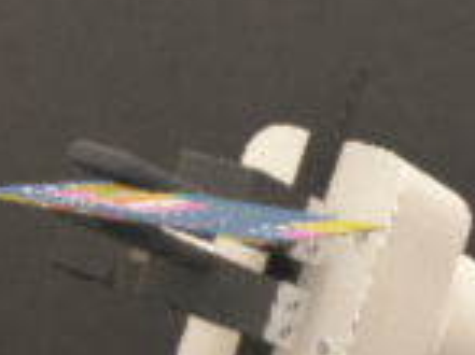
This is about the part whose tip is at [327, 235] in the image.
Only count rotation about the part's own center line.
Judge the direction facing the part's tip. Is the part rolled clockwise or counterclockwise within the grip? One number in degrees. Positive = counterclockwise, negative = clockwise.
17.2
